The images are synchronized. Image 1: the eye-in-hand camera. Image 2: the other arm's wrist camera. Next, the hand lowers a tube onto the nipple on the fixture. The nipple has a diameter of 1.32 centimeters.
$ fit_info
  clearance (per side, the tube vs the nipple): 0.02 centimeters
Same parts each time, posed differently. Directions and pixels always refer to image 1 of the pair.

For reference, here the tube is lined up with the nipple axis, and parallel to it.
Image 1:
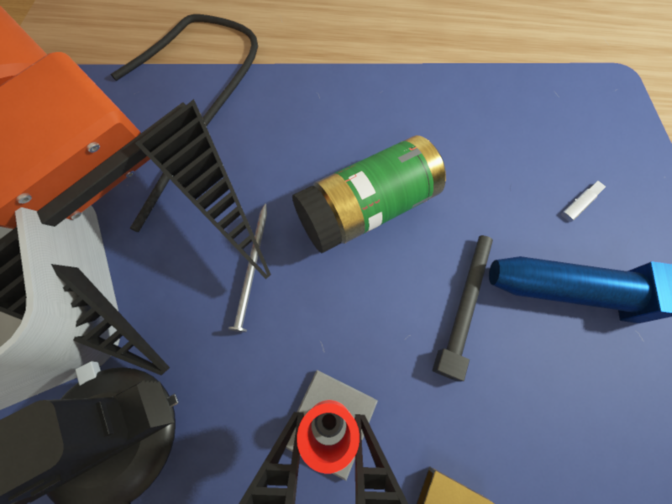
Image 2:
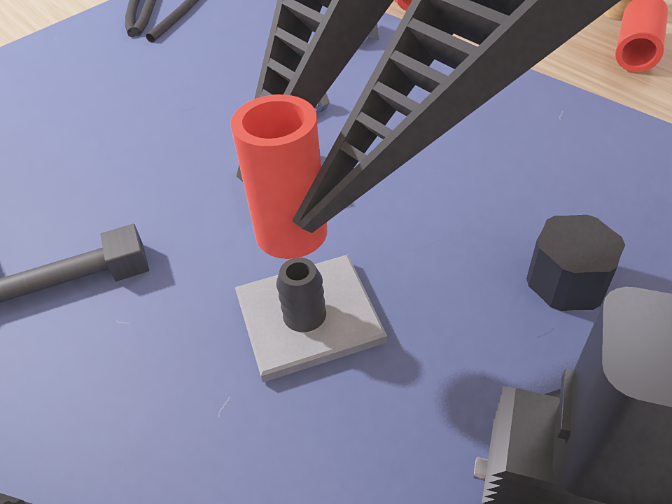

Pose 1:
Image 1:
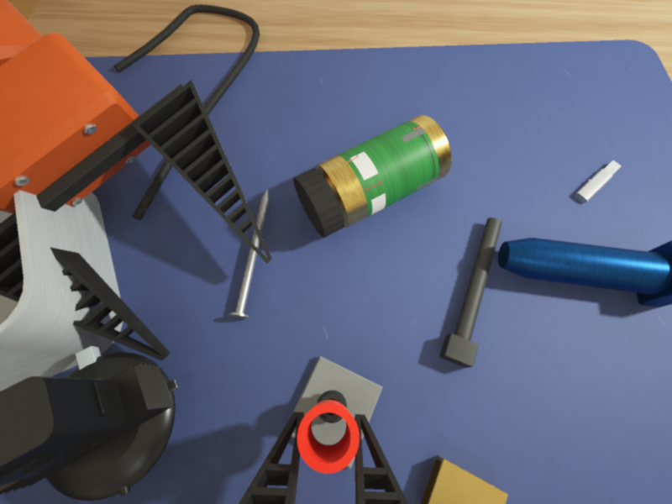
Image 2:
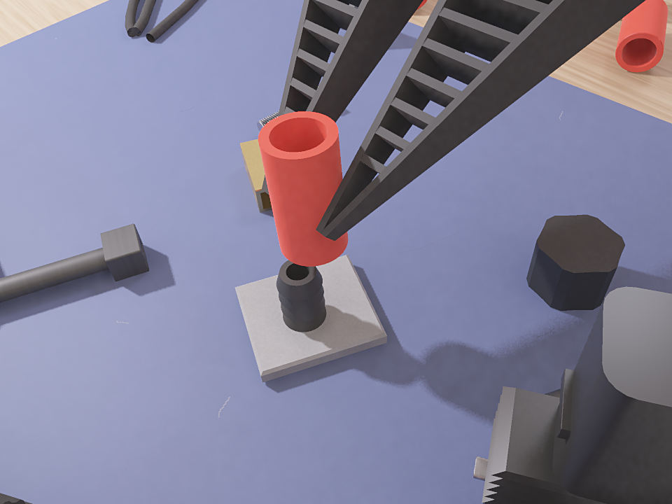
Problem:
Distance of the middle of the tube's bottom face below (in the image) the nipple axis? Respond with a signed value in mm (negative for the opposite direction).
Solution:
6.4
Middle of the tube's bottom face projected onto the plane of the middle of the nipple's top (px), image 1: [329, 423]

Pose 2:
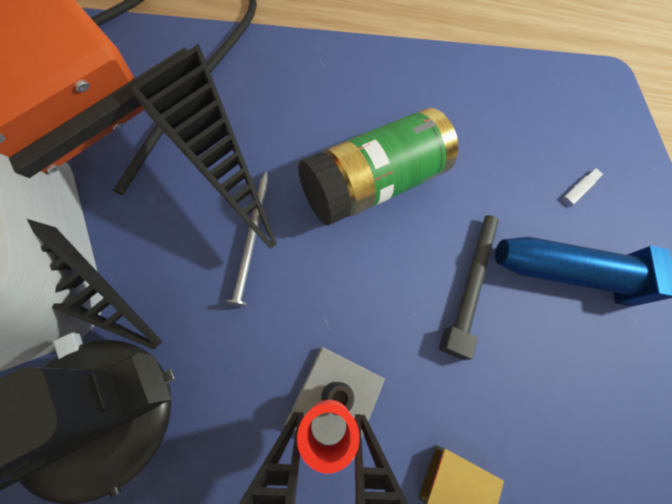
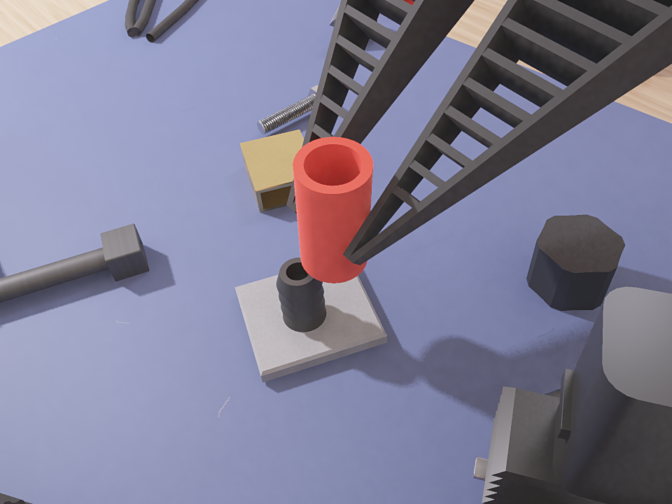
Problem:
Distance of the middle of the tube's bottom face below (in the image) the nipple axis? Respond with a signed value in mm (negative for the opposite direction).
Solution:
9.5
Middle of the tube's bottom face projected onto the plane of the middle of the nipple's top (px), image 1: [328, 424]

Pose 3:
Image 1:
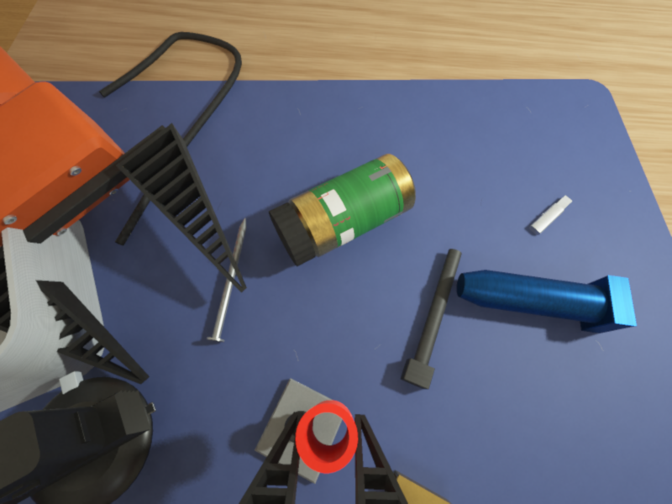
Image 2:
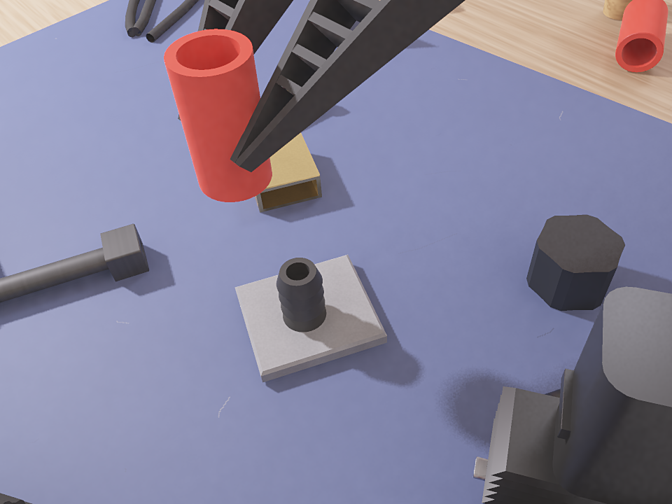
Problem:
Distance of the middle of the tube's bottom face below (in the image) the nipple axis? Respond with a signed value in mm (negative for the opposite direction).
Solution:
-3.8
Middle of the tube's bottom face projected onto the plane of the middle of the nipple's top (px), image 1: [329, 419]

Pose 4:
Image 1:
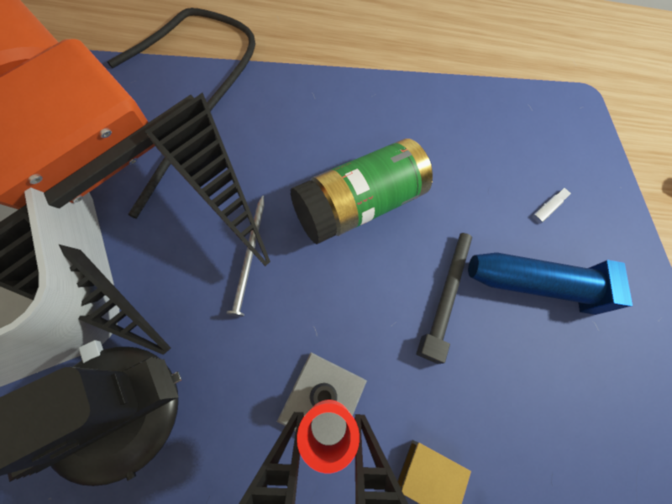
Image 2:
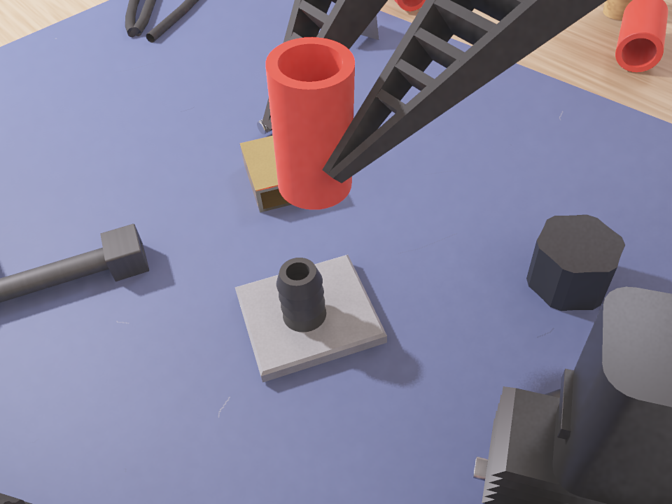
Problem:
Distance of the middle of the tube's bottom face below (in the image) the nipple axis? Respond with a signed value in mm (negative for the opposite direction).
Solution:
9.6
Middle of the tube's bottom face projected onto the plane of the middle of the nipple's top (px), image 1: [324, 419]
